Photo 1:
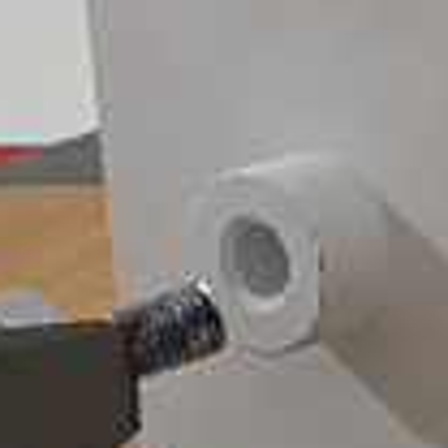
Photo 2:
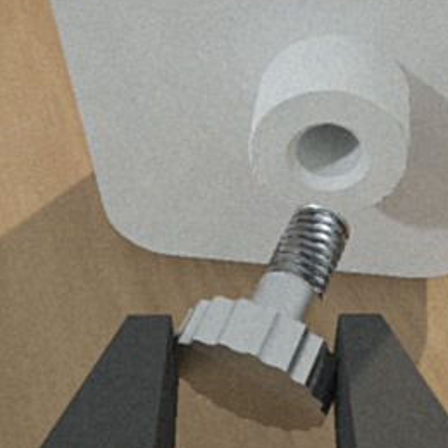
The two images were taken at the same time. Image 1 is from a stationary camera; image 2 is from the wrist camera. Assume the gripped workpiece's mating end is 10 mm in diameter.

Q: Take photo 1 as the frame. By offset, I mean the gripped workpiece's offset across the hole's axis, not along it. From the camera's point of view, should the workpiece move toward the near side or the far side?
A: Toward the near side.

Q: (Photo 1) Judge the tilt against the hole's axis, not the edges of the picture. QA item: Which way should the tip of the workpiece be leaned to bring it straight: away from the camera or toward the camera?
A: The tip should be leaned 17° away from the camera.

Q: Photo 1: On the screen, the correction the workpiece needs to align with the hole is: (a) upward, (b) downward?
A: (a) upward

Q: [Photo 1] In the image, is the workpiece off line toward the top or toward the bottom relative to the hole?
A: Toward the bottom

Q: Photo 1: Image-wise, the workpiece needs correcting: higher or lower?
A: Higher
